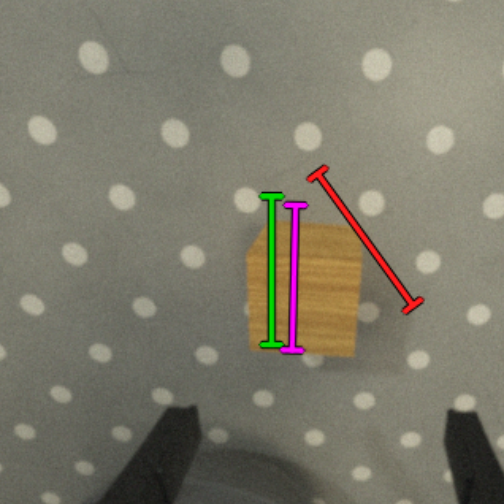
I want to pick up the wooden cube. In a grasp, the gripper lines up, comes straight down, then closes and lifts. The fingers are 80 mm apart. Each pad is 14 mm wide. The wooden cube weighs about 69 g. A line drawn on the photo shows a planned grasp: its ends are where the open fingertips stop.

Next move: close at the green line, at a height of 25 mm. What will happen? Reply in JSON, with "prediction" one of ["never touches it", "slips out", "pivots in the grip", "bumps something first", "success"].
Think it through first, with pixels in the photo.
Open fingertips: (271, 344) and (271, 196)
Way in: clear.
The fingers overlap it by 24 mm from their tips.
Width at the pads: 48 mm
Once gripped, the pads press on it head-on.
Weight: about 69 g
Center of mass: (309, 284), 21 mm horizontally from the middle of where it's gripped
The pads can hold that.
Answer: {"prediction": "success"}
